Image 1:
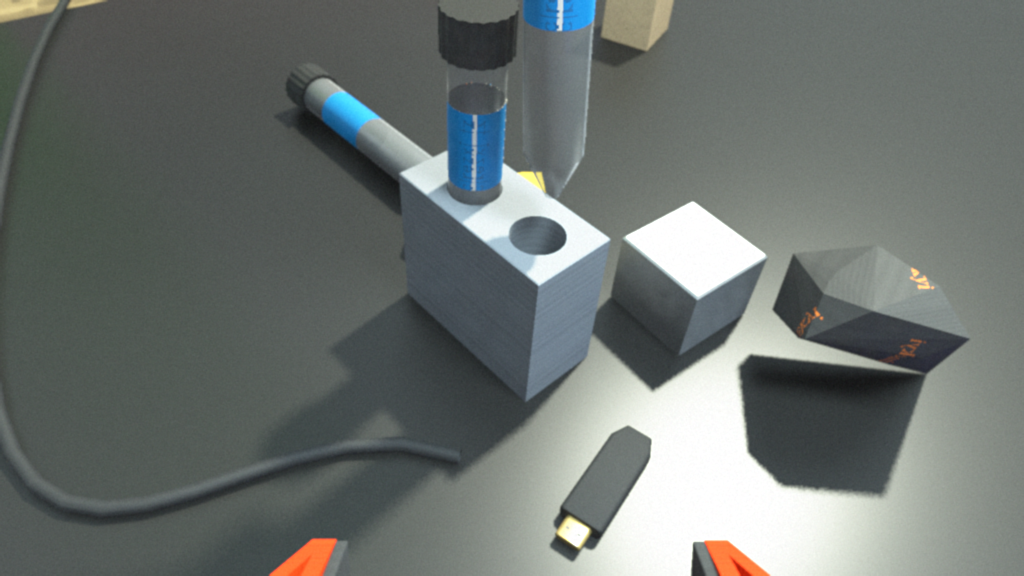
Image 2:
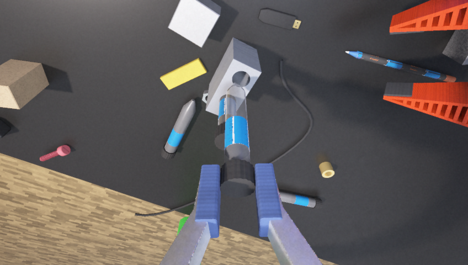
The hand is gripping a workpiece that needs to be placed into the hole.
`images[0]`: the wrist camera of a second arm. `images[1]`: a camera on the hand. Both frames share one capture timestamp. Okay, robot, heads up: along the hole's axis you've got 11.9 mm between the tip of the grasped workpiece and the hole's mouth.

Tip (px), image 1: (551, 194)
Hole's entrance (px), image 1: (537, 235)
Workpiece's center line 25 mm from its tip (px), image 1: (554, 119)
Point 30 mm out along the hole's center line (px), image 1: (546, 151)
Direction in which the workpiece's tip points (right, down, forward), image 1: [0.01, 0.71, 0.70]
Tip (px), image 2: (235, 84)
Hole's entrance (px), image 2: (241, 79)
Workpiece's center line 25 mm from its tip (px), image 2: (236, 100)
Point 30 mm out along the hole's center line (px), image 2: (242, 96)
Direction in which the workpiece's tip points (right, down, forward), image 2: [-0.01, -0.69, 0.73]
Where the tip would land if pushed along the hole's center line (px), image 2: (235, 77)
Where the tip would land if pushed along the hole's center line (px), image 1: (548, 225)

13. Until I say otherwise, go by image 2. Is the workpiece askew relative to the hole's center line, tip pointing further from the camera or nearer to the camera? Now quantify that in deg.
4 degrees nearer

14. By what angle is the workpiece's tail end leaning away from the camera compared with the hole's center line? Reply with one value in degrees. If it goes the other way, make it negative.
+4

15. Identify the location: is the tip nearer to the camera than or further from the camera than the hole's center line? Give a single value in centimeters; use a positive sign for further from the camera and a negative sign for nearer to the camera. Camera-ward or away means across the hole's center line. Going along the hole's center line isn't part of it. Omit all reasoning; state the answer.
-0.18

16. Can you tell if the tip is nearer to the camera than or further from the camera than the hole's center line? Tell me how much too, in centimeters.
0.18 cm nearer

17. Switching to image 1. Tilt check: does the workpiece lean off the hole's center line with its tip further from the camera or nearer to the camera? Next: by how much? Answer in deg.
1 degree nearer

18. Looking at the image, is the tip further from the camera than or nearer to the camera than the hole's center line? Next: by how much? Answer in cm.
0.48 cm further

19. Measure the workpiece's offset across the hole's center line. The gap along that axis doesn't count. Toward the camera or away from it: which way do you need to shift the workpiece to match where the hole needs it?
Toward
